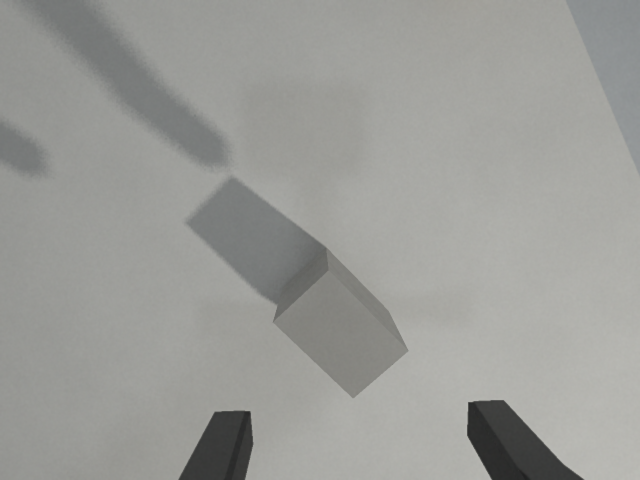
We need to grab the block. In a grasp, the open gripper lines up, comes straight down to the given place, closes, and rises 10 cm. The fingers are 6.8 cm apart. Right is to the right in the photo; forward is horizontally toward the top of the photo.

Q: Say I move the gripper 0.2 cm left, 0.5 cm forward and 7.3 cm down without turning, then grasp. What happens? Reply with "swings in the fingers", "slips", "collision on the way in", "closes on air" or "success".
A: success
